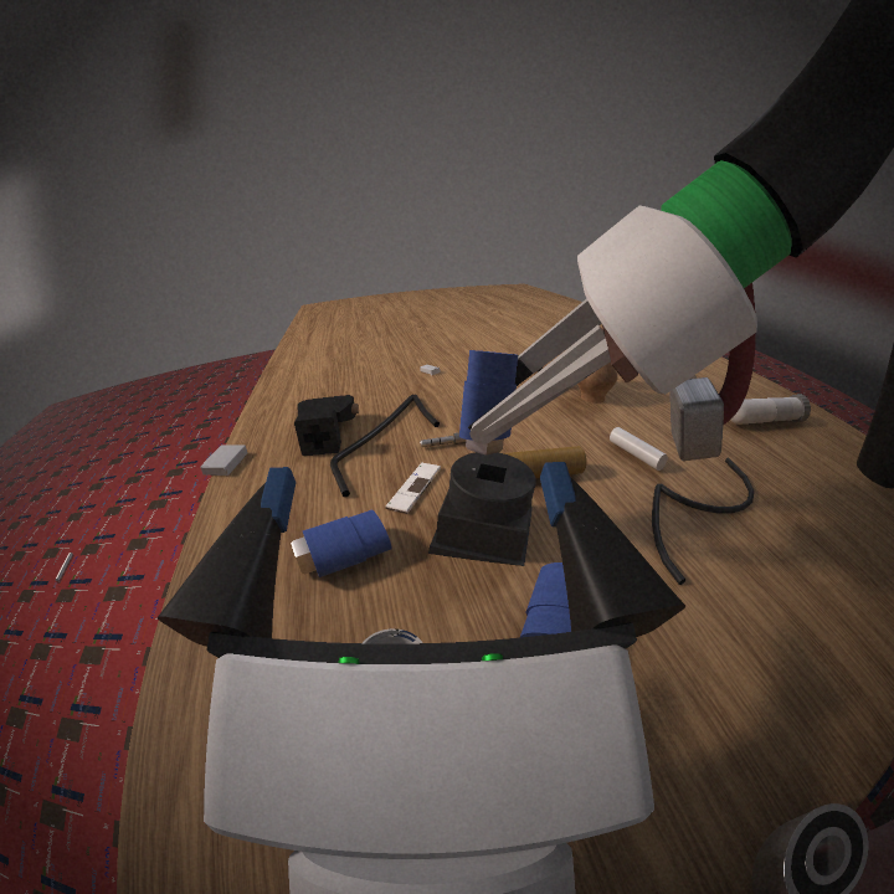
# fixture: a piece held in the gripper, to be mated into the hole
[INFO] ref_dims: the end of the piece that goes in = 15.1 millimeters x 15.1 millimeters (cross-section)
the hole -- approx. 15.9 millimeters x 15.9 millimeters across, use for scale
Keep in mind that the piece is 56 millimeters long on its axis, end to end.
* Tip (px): (483, 450)
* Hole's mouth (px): (491, 473)
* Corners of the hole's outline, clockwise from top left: (480, 463), (506, 468), (503, 483), (476, 478)
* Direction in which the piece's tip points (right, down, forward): [-0.09, 0.96, 0.25]
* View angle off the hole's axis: 56°
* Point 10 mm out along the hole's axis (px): (494, 458)
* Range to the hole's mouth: 24.1 cm
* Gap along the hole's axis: 14.1 mm
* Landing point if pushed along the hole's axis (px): (481, 471)
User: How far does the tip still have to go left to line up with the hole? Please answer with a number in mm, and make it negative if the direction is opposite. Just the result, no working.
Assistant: -6.4
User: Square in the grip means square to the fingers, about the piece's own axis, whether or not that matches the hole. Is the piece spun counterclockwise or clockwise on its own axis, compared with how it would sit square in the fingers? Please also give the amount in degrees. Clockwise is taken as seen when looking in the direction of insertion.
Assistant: 30° clockwise
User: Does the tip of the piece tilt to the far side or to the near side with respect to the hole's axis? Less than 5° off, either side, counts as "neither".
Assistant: Near side
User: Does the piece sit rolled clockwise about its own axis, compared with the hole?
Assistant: Yes
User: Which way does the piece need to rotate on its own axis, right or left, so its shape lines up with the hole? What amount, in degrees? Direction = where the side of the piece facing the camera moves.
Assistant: 31° right
